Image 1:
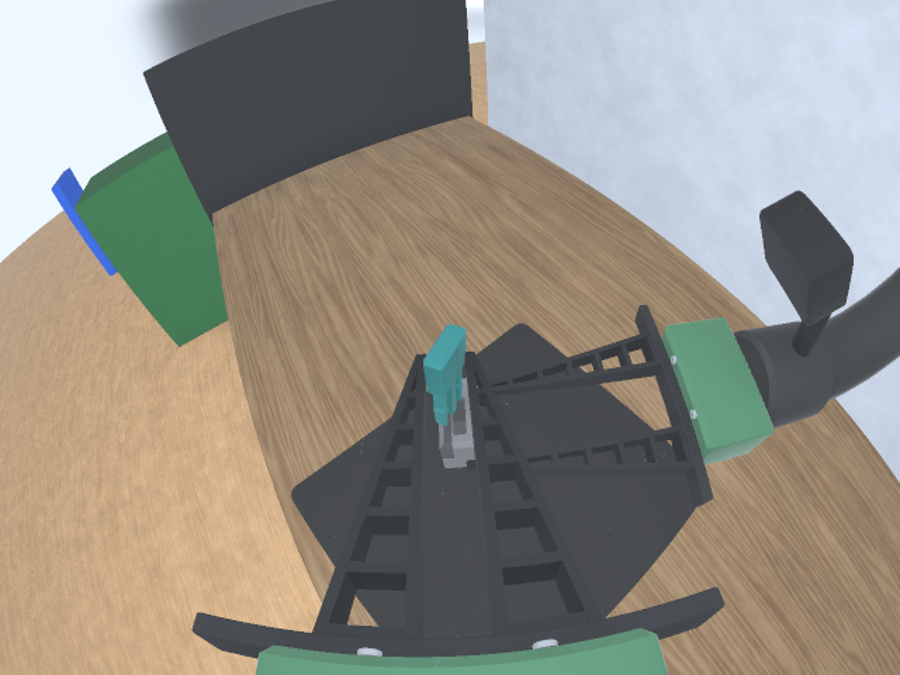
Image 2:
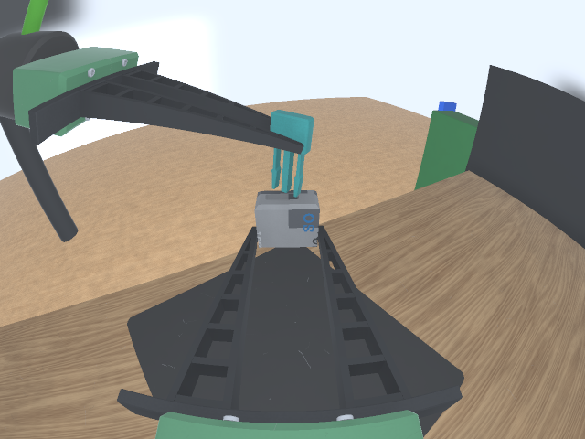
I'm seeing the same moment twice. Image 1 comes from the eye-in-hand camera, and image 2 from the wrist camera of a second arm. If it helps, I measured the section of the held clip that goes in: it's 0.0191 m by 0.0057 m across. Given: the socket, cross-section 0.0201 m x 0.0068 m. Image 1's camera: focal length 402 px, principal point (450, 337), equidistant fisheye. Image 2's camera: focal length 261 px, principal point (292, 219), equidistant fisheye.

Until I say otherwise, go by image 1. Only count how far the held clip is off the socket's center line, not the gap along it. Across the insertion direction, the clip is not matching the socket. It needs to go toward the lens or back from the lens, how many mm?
Toward the lens, 3 mm.

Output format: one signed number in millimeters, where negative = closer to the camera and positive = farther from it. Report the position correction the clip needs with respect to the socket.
-3
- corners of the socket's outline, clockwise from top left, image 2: (265, 194), (298, 193), (298, 199), (265, 200)
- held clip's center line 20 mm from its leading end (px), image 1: (447, 386)
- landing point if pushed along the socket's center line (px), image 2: (286, 193)
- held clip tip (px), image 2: (286, 190)

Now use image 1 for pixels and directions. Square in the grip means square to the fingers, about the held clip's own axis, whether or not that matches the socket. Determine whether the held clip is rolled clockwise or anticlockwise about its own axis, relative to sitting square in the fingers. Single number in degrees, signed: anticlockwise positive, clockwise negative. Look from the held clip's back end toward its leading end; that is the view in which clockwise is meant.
-29
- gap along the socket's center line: 2 mm
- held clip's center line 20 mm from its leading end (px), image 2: (288, 161)
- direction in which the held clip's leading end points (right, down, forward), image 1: [0.03, 0.66, 0.75]
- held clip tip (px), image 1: (449, 410)

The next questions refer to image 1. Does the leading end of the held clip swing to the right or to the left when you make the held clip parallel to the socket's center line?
right

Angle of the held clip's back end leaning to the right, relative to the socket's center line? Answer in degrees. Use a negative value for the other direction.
3
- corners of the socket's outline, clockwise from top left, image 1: (450, 397), (464, 396), (466, 434), (452, 435)
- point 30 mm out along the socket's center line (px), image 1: (454, 384)
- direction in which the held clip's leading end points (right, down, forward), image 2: [-0.08, 0.78, 0.63]

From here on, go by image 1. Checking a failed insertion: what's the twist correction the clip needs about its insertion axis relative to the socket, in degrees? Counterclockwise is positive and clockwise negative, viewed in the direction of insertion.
29°

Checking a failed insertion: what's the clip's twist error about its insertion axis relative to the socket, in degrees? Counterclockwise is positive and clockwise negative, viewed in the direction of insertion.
-29°
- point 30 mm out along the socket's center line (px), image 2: (280, 150)

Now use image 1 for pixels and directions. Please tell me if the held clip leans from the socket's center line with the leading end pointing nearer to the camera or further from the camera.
nearer

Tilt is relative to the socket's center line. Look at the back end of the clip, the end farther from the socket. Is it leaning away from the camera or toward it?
Away
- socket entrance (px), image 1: (458, 415)
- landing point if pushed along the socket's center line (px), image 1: (449, 411)
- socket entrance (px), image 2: (282, 196)
